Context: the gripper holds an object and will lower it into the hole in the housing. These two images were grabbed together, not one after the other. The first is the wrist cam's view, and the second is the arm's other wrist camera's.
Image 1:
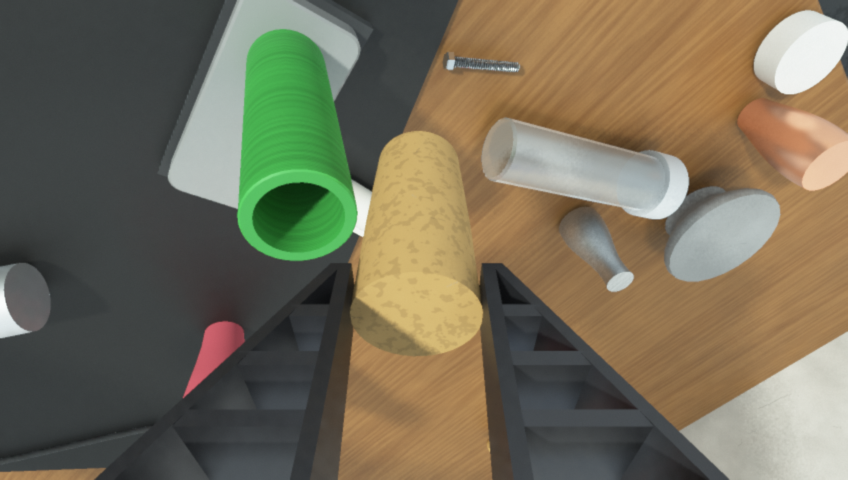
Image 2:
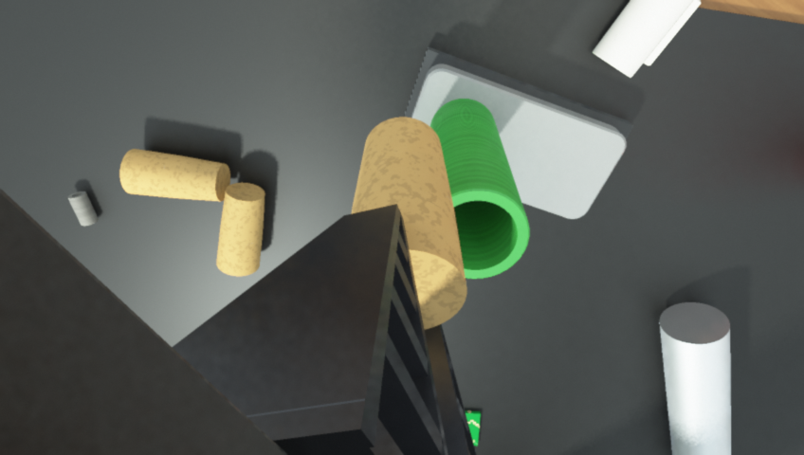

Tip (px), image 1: (418, 166)
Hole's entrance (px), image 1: (299, 219)
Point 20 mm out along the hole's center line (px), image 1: (305, 287)
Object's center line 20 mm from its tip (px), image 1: (417, 231)
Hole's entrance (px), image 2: (476, 236)
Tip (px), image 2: (402, 151)
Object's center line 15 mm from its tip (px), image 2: (402, 195)
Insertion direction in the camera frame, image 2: [0.07, -0.49, 0.87]
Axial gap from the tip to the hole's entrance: 2.0 mm
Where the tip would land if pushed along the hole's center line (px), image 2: (403, 147)
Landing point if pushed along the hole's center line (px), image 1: (416, 160)
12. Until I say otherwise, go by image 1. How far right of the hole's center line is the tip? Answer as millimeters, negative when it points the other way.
26.6
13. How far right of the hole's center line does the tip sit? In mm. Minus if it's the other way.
26.6
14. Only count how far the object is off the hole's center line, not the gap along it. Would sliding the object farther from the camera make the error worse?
No
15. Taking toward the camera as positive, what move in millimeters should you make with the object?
-8.4 mm
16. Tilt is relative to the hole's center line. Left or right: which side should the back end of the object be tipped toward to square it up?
Right
